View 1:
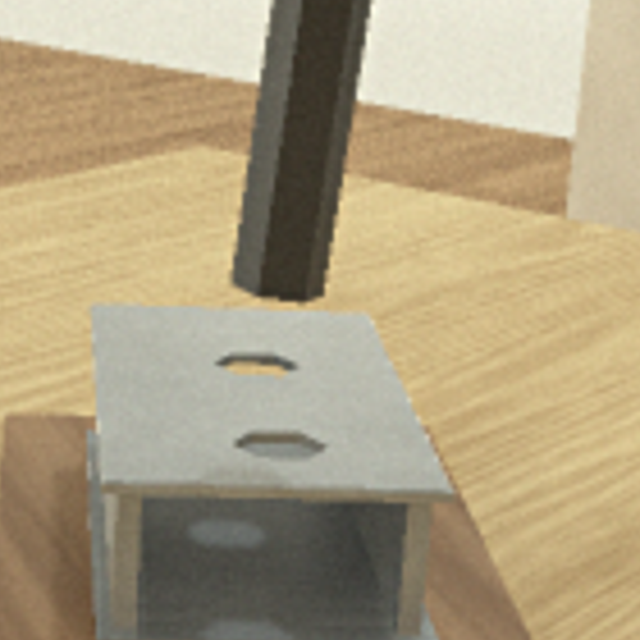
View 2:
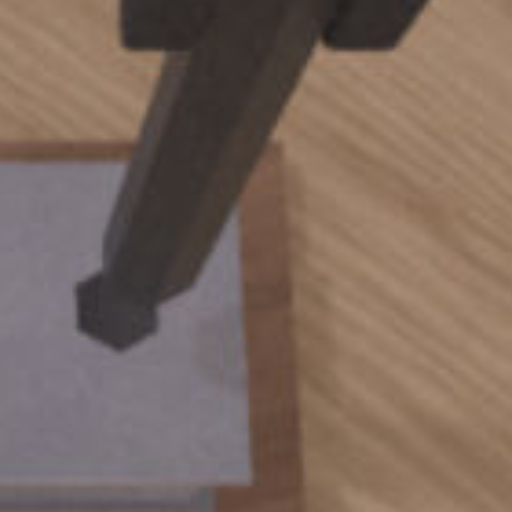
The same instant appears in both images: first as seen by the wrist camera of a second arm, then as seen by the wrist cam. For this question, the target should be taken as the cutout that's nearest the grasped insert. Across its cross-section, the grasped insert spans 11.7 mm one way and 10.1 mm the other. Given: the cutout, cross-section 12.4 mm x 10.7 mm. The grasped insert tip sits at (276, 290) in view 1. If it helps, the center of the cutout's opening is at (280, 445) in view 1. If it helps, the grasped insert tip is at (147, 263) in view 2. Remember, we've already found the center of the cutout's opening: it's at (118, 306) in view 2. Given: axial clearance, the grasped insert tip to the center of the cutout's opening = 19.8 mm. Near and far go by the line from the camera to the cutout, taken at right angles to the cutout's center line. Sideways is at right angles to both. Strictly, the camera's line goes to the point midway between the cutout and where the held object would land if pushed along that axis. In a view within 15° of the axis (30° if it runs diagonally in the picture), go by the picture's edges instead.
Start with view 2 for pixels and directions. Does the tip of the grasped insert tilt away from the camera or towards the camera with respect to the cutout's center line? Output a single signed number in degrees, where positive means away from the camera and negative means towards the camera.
-5
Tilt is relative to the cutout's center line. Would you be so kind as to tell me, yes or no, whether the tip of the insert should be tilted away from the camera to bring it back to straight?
Yes
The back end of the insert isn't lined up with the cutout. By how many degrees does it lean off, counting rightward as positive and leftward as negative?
-2°
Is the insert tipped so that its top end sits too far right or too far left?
left
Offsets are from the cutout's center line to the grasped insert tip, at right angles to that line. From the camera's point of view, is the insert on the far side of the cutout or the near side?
The near side
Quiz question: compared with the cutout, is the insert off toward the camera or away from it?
Toward it
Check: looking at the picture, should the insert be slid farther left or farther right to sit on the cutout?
Farther left
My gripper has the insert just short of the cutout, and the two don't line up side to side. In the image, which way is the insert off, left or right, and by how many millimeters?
Right, 0.7 mm
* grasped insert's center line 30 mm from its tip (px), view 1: (315, 42)
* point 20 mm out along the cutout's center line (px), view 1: (290, 289)
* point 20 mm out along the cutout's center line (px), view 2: (147, 249)
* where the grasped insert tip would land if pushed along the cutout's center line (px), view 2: (118, 318)
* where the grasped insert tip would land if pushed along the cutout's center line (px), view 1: (267, 444)
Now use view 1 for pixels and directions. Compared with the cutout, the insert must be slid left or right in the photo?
Right
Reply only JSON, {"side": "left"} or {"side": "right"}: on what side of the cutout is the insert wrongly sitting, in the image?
{"side": "left"}
